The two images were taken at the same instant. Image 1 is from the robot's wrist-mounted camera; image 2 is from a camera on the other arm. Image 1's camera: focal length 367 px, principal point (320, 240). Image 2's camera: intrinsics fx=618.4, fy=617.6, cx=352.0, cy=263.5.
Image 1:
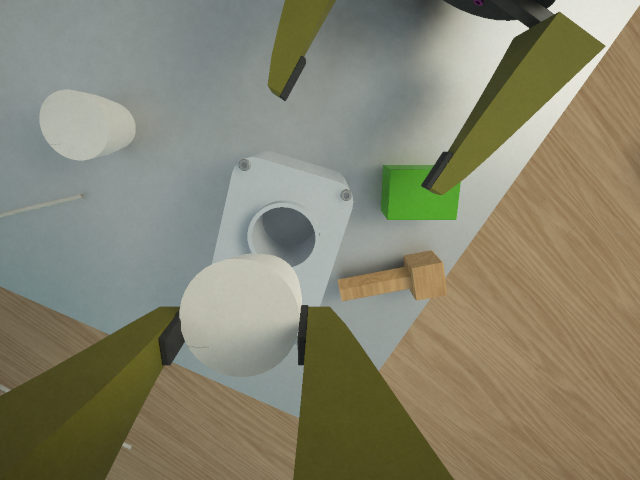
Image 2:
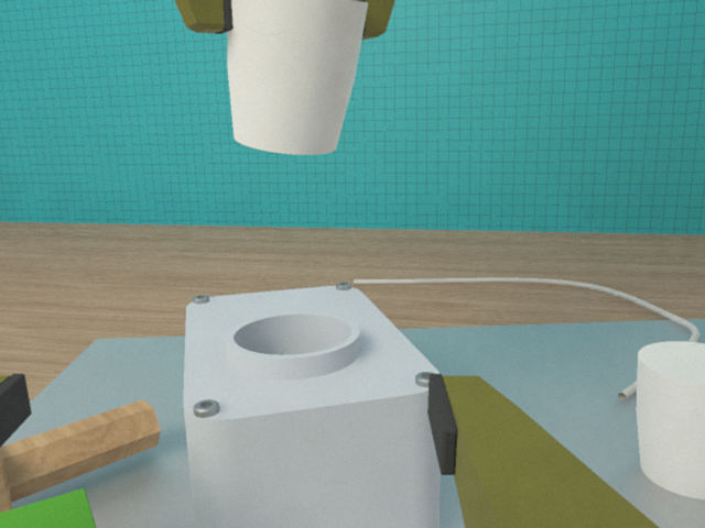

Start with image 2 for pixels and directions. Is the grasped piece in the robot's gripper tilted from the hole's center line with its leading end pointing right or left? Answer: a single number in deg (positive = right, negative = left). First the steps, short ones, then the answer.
Leading end at (285, 141)
30 mm back along its center line: (295, 27)
If it were straight, that would be at (280, 27)
The difference has a component of 15.1 px right
At about 3.82 px/mm, that's 15.1 / 3.82 = 4.0 mm
Its tail end leans asin(4.0 / 30) = 8° that way, so its leading end points left
=> -8
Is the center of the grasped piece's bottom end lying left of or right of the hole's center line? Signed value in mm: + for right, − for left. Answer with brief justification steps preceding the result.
Leading end at (285, 141), hole at (293, 332)
Gap along the axis ≈ 54.5 mm
Pushed straight in, it lands at (294, 327)
Its miss has a component of 2.0 px right
Scale that way ≈ 3.4 px/mm
Offset = 2.0 / 3.4 = 0.6 mm
=> +0.6
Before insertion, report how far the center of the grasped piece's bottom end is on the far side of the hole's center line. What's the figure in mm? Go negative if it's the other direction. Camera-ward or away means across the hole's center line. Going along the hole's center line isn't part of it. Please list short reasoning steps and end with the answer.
Image 2: leading end at (285, 141), hole at (293, 332)
Image 1: leading end at (264, 289), hole at (283, 238)
Let g be the gap along the axis, d the offset away from image 2's camera, and s the offset to the right in image 2
s ≈ 0.6 mm
In image 2 it looks 52.9 mm out along the axis: 0.94 g + 0.34 d = 52.9
In image 1 it looks 21.6 mm out along the axis: 0.31 g + 0.94 d - 0.1 s = 21.6
Solving: g = 54.4 mm, d = 5.1 mm
=> +5.1
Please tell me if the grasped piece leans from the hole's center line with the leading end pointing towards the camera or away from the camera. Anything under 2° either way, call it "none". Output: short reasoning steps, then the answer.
If it were straight, the grasped piece would be seen about 88° from end-on
It's seen about 78° from end-on
Its tail end leans 88 - 78 = 10° towards the camera, so its leading end points away from the camera
=> Away
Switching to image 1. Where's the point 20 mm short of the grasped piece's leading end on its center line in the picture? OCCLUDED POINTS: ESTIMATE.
(253, 302)
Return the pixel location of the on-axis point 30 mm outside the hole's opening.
(277, 258)
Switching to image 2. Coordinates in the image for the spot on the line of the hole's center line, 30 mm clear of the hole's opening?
(288, 231)
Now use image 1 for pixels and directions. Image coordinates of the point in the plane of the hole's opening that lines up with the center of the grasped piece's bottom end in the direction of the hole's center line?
(279, 245)
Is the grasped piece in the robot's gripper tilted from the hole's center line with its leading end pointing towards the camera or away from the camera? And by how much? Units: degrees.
11° away
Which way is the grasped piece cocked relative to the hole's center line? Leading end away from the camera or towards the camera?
Away
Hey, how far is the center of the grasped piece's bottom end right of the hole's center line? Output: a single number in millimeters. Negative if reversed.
-1.1
